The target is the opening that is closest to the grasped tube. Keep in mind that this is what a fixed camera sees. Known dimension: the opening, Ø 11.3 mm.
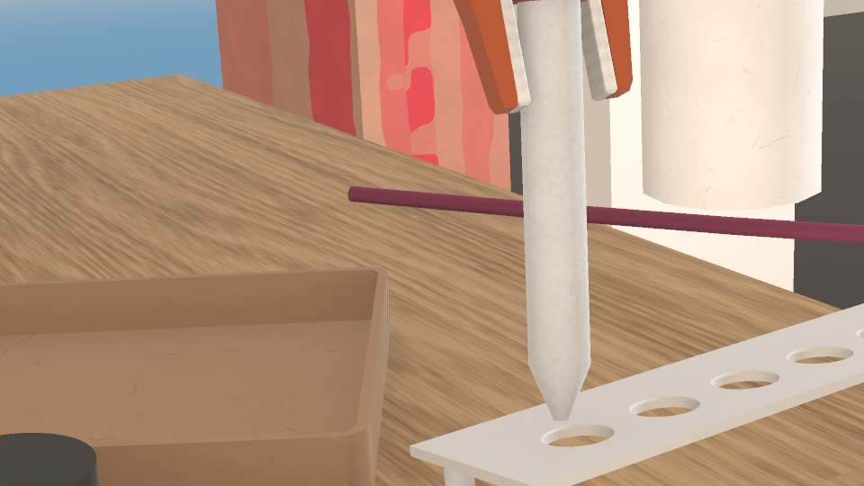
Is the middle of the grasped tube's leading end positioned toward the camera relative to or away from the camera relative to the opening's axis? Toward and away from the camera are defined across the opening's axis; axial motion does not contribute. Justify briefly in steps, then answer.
Leading end at (561, 419), opening at (577, 435)
Gap along the axis ≈ 3.4 mm
Pushed straight in, it lands at (563, 439)
Its miss has a component of 3.0 px toward the camera
Scale that way ≈ 1.81 px/mm
Offset = 3.0 / 1.81 = 1.7 mm
=> Toward

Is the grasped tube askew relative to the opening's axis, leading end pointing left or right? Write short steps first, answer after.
Leading end at (561, 419)
50 mm back along its center line: (551, 109)
If it were straight, that would be at (526, 112)
The difference has a component of 25.7 px right
At about 6.36 px/mm, that's 25.7 / 6.36 = 4.0 mm
Its tail end leans asin(4.0 / 50) = 5° that way, so its leading end points left
=> Left

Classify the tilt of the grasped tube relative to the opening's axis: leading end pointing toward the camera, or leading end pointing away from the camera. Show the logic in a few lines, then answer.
If it were straight, the grasped tube would be seen about 74° from end-on
It's seen about 78° from end-on
Its tail end leans 78 - 74 = 4° away from the camera, so its leading end points toward the camera
=> Toward
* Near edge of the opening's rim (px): (578, 445)
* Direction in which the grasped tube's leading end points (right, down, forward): [0.04, 1.00, 0.09]
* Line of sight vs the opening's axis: 73 degrees
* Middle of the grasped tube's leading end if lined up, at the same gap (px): (575, 415)
